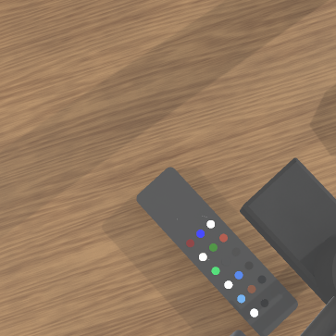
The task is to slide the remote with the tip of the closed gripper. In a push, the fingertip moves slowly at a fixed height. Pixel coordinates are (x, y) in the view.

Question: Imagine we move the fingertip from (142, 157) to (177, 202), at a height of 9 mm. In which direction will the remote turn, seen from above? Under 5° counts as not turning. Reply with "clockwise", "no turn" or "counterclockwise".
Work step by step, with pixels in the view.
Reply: In the view, it goes mostly down.
The center of mass is at (216, 251).
The push's line passes through the center of mass.
Pushing down, through the center of mass, slides it with almost no turn.
Answer: no turn
